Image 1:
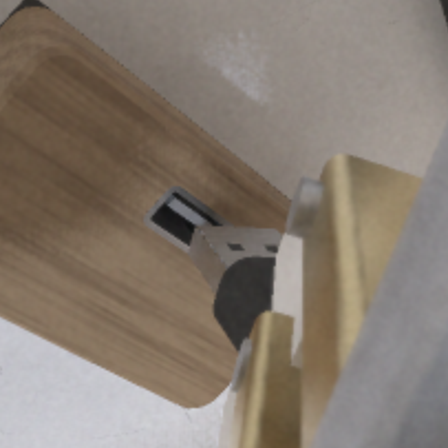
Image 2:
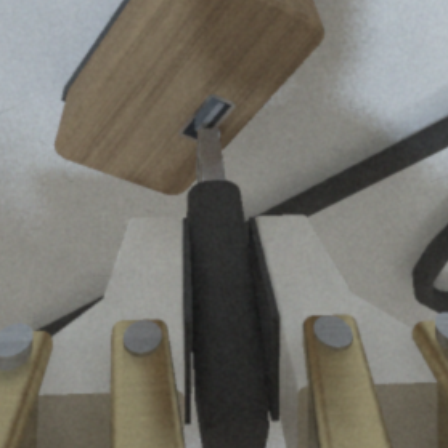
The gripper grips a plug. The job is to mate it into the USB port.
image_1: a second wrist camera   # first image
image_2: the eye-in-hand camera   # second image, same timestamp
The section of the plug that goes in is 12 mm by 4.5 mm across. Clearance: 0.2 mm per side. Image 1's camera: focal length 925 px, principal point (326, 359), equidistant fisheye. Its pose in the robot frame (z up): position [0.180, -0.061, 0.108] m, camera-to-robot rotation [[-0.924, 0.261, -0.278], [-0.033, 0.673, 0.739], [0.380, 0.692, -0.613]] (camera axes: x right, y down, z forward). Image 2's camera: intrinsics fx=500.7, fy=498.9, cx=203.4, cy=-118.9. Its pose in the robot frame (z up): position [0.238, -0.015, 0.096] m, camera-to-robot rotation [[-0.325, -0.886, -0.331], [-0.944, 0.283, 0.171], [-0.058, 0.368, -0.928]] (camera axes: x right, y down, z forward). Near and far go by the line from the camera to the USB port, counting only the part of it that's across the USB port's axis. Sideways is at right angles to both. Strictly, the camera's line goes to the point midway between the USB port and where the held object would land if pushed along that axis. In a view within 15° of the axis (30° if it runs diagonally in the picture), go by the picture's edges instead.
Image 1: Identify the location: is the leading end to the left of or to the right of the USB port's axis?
right
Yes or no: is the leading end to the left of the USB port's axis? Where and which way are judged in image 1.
no
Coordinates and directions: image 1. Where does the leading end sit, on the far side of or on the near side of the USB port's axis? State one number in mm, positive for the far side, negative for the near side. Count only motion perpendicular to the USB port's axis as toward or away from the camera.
+3
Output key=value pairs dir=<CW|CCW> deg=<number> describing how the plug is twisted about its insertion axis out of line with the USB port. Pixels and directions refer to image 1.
dir=CCW deg=29.7
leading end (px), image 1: (232, 241)
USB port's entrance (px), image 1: (193, 227)
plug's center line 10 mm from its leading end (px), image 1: (263, 281)
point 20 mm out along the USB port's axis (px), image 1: (255, 316)
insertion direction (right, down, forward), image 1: [-0.46, -0.62, 0.64]
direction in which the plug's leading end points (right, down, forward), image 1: [-0.45, -0.59, 0.67]
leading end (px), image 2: (207, 148)
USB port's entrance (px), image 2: (206, 119)
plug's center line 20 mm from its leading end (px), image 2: (217, 251)
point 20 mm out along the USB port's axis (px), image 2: (211, 216)
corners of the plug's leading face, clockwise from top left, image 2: (197, 128), (219, 127), (216, 167), (195, 168)
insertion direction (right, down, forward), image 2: [-0.04, -0.42, 0.91]
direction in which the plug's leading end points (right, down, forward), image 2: [-0.08, -0.40, 0.91]
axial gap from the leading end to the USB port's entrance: 4 mm
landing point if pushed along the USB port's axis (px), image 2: (206, 133)
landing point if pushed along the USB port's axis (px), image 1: (221, 226)
